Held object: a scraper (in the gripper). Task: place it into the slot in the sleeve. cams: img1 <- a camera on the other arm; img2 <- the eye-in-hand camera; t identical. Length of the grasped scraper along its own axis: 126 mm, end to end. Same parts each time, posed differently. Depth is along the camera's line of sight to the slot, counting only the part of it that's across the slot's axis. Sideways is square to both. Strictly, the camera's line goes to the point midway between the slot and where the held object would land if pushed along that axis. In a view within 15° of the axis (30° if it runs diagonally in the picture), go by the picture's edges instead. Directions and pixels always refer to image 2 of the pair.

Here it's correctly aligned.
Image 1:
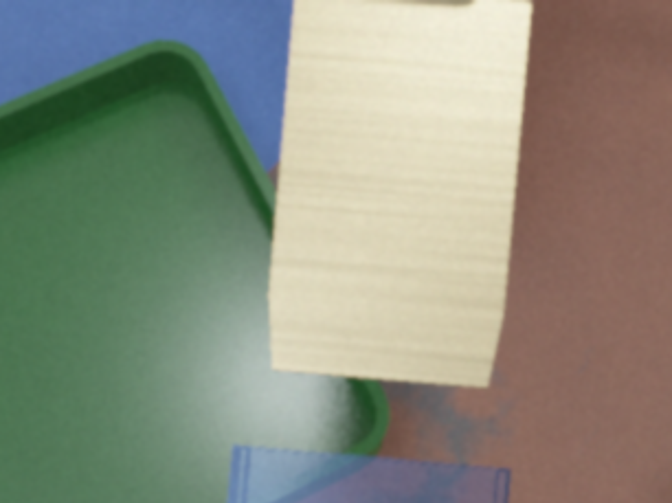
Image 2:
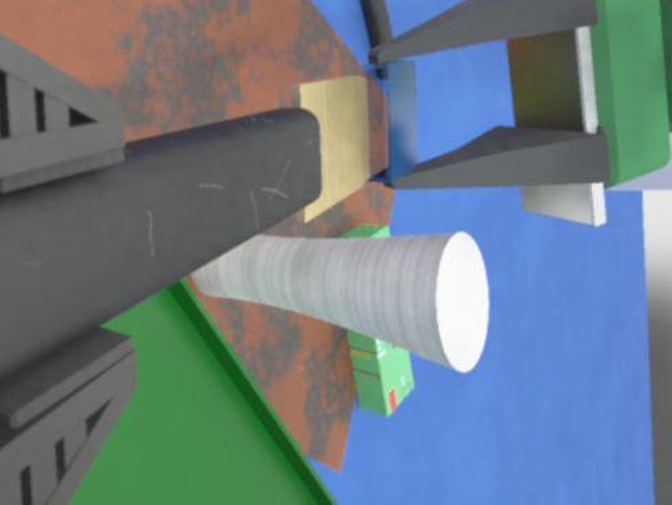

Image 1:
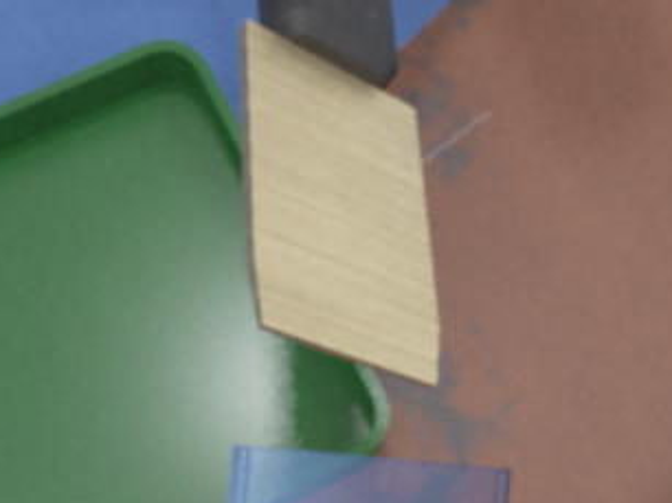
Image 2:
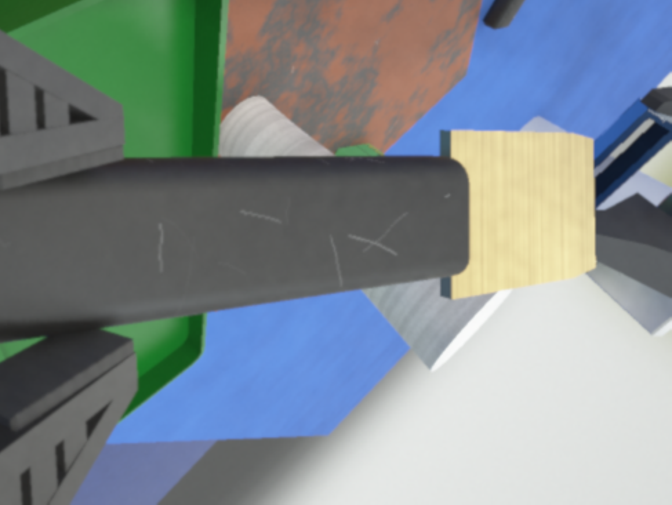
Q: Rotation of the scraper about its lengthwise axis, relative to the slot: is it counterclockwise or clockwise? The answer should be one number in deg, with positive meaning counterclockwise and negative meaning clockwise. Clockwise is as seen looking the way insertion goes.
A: 40
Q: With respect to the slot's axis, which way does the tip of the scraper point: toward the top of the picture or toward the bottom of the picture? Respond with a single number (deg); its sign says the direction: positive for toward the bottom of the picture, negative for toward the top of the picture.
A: 5
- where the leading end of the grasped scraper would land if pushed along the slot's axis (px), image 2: (591, 190)

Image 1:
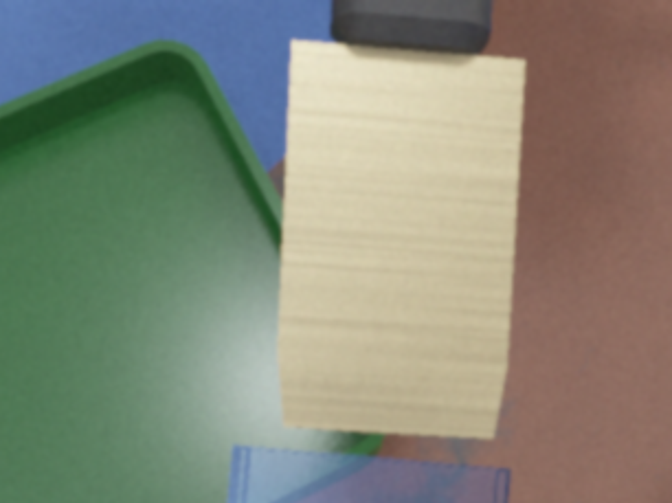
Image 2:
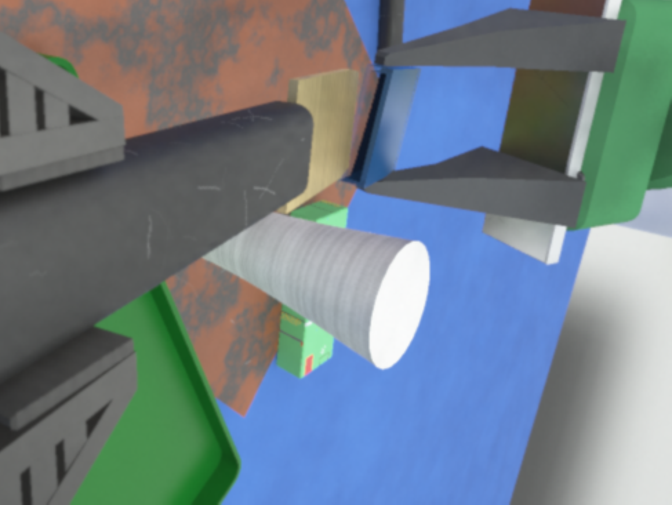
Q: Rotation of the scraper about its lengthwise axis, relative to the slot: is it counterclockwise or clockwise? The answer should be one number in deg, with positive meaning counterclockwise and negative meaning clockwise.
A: 6
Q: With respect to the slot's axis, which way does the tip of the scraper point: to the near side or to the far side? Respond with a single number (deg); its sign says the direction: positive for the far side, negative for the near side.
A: 1
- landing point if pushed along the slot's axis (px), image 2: (355, 118)

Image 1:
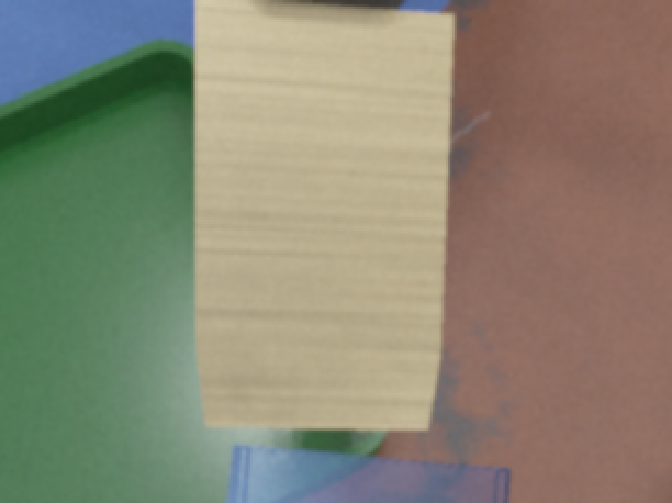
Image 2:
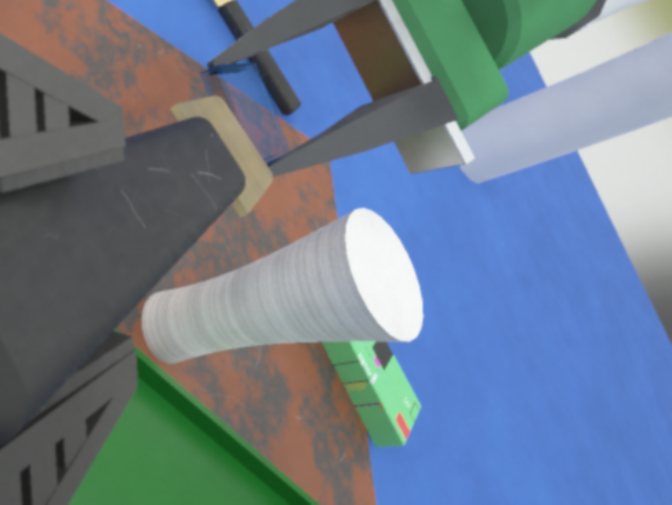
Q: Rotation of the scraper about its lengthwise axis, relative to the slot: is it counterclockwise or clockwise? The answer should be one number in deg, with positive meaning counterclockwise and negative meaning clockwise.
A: 12
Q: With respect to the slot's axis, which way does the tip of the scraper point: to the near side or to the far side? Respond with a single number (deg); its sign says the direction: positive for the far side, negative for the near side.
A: 11
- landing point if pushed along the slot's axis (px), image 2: (249, 135)

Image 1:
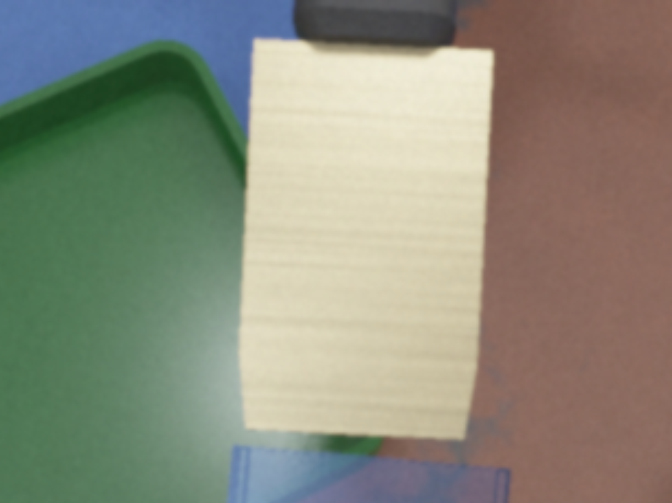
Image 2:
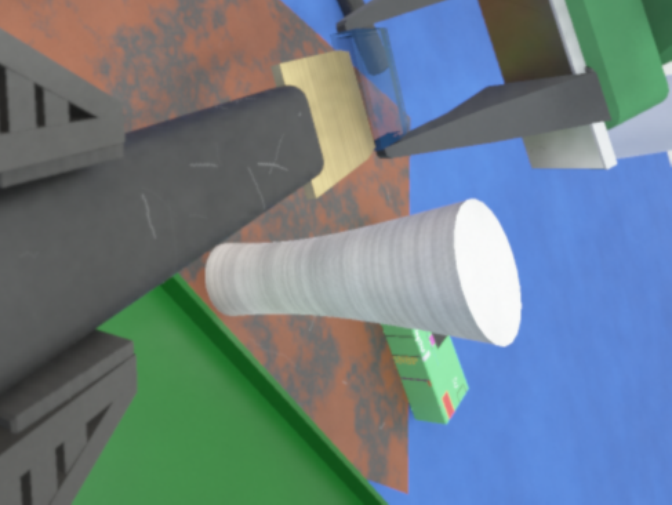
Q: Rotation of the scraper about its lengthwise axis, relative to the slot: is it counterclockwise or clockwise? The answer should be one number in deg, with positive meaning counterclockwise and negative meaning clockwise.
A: 2
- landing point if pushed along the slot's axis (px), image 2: (363, 98)

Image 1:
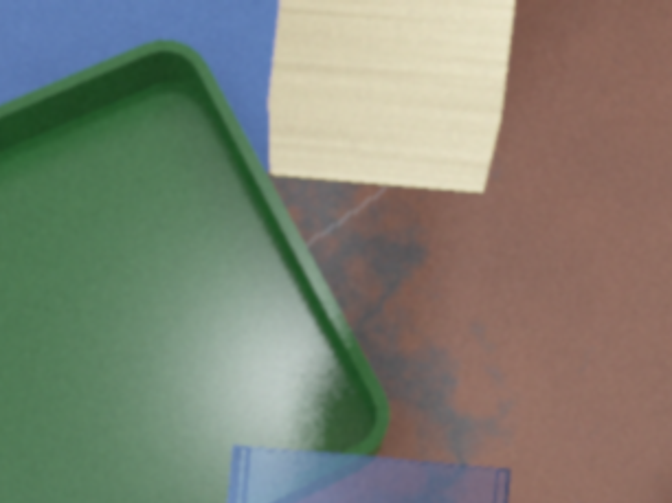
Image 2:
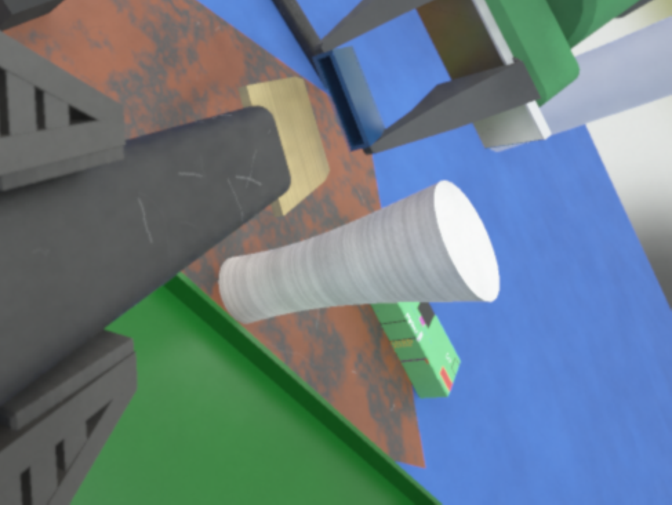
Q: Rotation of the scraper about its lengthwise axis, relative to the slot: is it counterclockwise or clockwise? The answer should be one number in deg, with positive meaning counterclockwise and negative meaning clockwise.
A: -4
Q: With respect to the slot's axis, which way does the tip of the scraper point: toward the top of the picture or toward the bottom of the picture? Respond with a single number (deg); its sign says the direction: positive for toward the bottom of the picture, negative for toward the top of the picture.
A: 2
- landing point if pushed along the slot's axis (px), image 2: (341, 109)
